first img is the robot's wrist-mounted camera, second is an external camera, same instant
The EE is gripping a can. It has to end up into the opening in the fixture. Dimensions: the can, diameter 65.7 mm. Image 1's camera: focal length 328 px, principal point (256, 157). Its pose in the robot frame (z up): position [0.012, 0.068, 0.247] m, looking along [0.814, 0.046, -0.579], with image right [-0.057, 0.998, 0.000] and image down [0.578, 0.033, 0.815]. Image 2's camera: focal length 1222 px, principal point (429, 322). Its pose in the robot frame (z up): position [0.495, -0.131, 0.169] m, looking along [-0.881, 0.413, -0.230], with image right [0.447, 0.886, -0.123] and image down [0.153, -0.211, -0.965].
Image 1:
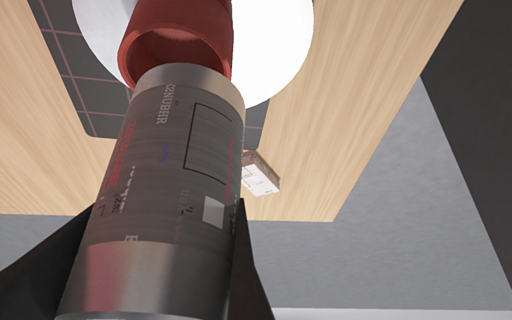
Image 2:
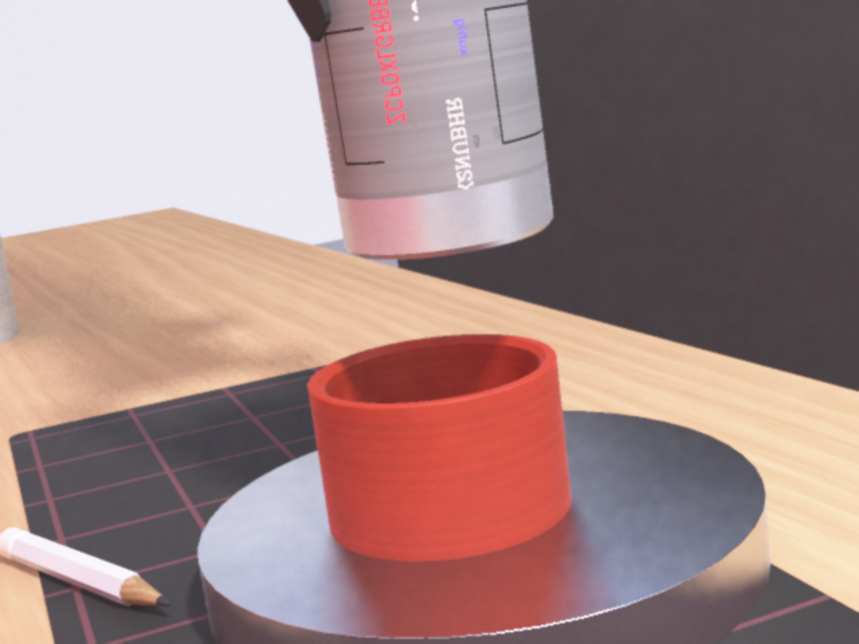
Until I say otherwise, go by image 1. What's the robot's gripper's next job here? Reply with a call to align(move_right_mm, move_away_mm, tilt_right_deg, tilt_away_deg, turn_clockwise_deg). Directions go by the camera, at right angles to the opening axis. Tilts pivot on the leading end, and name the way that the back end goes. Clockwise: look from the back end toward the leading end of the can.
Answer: align(-13.1, 12.5, 1, 0, 0)
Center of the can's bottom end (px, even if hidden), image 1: (191, 104)
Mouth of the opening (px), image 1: (175, 73)
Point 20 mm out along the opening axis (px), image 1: (171, 94)
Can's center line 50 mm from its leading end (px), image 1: (177, 174)
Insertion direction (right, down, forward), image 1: [0.00, -0.82, 0.58]
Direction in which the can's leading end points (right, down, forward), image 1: [0.03, -0.81, 0.58]
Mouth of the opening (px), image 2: (431, 367)
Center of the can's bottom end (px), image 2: (449, 236)
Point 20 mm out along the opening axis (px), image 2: (423, 304)
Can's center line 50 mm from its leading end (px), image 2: (425, 74)
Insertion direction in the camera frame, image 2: [0.12, 0.97, 0.23]
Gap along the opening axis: 37.3 mm
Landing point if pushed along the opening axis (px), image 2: (463, 350)
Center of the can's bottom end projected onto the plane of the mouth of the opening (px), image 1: (197, 64)
